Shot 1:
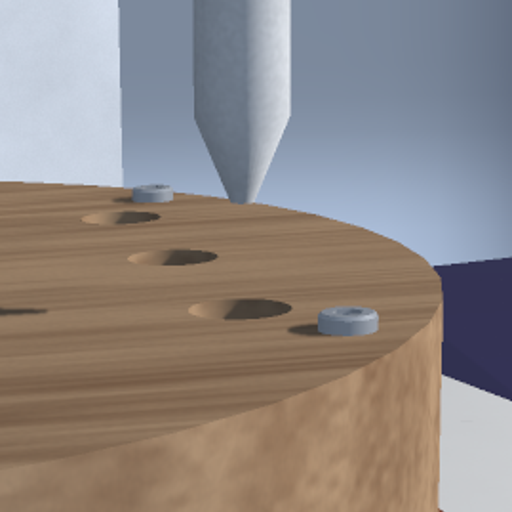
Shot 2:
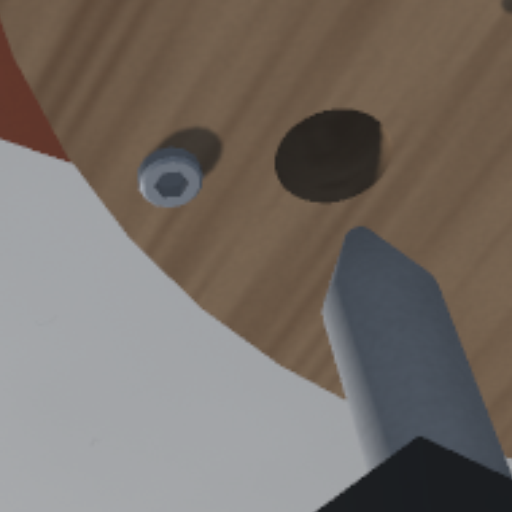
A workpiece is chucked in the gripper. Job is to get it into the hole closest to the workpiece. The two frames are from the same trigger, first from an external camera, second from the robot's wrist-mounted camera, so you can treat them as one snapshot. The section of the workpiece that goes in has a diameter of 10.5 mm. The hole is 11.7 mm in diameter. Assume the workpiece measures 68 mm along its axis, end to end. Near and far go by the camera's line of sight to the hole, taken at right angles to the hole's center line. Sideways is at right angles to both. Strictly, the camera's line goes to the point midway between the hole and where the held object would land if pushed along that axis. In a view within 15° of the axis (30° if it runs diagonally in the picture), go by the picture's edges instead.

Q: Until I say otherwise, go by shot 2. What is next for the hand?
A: It's lined up and straight, so slide it straight in.
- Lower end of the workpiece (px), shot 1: (242, 202)
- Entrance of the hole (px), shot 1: (239, 308)
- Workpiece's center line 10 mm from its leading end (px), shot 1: (241, 111)
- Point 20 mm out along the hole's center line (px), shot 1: (238, 130)
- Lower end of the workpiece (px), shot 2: (358, 237)
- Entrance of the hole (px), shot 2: (333, 156)
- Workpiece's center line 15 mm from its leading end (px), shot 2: (396, 348)
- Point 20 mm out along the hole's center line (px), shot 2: (380, 290)
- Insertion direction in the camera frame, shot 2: [-0.05, -0.59, 0.81]
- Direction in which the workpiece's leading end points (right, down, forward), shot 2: [-0.04, -0.59, 0.81]
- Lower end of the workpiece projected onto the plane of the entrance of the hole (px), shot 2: (331, 159)
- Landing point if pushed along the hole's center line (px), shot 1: (243, 308)
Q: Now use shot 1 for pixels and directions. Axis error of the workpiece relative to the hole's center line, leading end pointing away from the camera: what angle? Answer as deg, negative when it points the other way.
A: +0.5
